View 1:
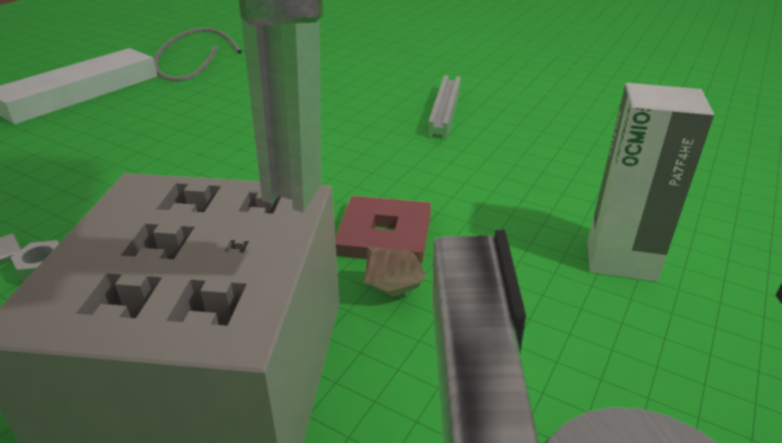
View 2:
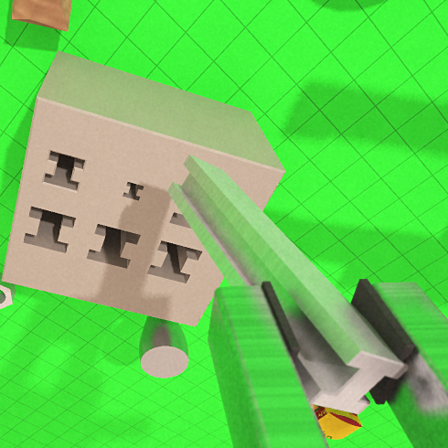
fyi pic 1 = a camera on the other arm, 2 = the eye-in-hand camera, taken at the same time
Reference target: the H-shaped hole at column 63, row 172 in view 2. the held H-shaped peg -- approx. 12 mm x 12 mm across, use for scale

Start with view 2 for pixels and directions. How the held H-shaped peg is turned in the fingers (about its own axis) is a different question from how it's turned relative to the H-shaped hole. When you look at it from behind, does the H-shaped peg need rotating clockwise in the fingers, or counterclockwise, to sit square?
counterclockwise
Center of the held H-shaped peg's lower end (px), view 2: [194, 180]
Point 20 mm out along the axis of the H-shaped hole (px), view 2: [57, 200]
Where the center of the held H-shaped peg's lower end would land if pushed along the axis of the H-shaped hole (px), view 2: [184, 140]

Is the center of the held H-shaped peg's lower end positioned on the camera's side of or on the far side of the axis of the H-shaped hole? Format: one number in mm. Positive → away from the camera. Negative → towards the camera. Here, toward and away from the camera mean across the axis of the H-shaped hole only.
-12.0

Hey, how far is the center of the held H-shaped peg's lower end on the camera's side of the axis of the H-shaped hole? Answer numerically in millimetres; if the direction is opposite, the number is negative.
12.0
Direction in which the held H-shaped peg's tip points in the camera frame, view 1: [-0.08, 0.67, 0.73]

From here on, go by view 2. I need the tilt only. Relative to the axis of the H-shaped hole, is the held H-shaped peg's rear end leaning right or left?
Right
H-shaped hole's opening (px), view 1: [260, 201]
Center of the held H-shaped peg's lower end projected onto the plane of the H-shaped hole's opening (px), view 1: [301, 272]

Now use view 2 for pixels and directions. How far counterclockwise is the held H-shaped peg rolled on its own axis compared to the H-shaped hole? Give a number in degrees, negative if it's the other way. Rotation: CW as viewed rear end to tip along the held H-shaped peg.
-11

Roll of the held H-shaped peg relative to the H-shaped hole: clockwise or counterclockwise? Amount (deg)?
Clockwise, 11 degrees

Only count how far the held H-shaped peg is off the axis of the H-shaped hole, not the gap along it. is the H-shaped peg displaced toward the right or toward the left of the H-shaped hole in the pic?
toward the right

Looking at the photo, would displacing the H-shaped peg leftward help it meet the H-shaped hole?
Yes
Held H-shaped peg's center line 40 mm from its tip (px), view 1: [284, 66]
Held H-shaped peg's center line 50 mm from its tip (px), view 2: [278, 284]
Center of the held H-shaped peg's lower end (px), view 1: [292, 192]

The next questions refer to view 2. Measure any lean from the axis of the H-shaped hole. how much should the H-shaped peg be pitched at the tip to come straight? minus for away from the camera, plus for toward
+2°
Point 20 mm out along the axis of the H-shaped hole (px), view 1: [252, 151]
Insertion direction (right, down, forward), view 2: [0.03, -0.62, 0.78]
